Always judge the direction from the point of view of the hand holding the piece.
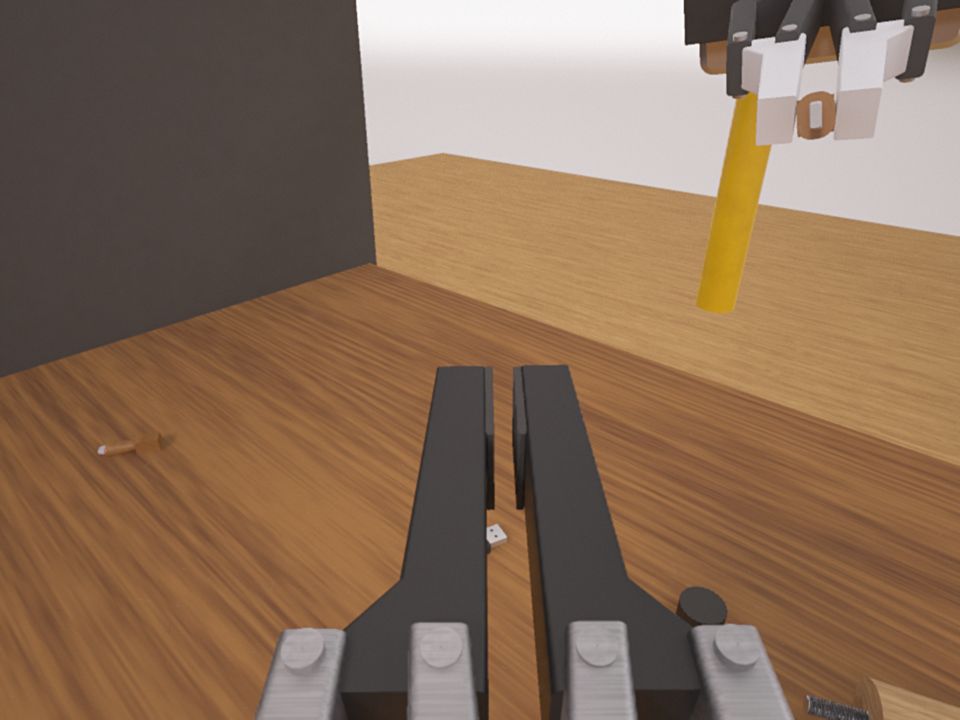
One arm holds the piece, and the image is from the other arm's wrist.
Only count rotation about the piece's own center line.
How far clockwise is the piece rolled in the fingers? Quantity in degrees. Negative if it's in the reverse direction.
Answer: 6.2
